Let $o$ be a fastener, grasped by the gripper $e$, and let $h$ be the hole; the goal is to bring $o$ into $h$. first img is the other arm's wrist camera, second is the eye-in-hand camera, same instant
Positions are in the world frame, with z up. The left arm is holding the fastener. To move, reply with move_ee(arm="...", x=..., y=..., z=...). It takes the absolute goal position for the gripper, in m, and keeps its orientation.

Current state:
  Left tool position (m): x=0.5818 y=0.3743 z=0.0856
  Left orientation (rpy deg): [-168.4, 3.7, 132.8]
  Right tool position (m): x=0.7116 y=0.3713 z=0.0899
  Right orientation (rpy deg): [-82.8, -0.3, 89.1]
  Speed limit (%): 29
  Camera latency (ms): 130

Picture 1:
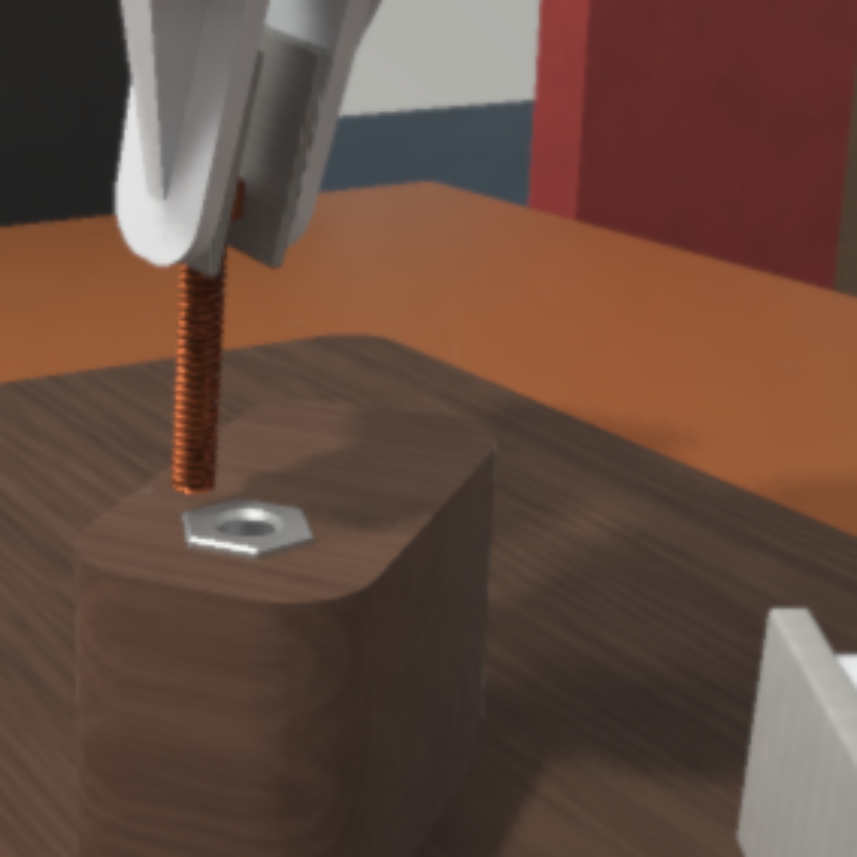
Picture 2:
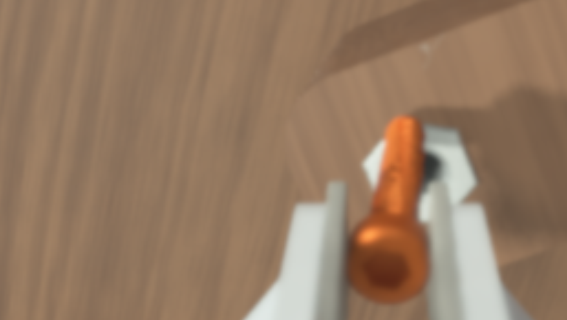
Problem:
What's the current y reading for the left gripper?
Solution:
0.3743
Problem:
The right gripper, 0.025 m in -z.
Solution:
move_ee(arm="right", x=0.7116, y=0.3713, z=0.0649)
